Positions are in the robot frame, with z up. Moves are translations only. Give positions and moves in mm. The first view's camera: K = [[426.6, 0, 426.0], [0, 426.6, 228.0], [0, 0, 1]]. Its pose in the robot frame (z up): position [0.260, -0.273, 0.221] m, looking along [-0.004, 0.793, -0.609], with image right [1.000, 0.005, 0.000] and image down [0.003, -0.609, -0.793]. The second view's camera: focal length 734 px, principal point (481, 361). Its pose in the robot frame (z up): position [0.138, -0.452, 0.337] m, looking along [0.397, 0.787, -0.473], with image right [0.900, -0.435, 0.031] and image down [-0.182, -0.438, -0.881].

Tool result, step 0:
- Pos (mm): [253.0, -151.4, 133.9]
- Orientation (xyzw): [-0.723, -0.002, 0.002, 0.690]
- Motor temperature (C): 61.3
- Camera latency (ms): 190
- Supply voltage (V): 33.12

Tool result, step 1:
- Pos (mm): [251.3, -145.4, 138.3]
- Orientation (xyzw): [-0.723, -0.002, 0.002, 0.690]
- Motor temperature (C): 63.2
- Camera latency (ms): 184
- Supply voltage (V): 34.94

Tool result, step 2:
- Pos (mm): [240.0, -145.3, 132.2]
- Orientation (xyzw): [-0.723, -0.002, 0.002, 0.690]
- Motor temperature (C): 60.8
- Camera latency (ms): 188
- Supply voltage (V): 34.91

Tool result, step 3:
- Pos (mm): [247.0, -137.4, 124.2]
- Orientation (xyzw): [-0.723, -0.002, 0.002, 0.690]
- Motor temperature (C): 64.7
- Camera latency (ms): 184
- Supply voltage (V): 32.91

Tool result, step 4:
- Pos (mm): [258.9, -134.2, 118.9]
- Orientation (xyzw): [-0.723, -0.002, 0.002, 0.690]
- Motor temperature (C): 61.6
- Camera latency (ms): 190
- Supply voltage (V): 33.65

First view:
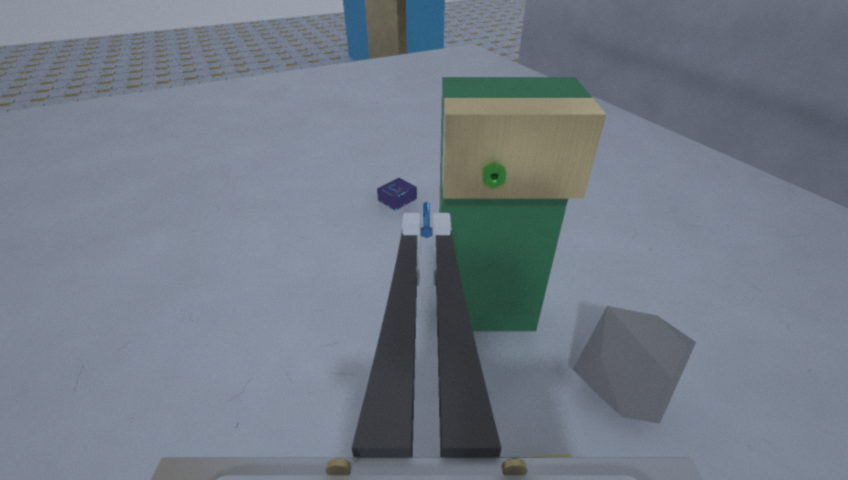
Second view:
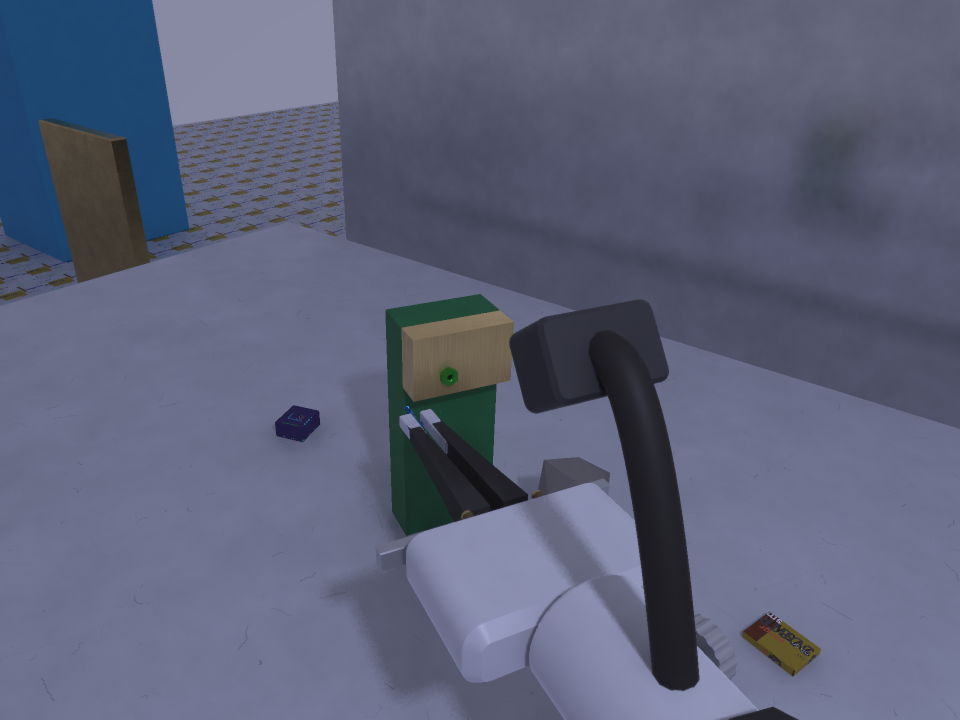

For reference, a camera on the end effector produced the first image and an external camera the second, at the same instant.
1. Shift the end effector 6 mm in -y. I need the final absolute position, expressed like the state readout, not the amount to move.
[258.9, -140.2, 118.9]
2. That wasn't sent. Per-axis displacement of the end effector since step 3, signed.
[11.9, 3.2, -5.3]
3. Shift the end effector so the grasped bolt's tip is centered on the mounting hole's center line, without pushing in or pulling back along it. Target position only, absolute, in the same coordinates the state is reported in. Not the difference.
[287.9, -134.0, 129.3]
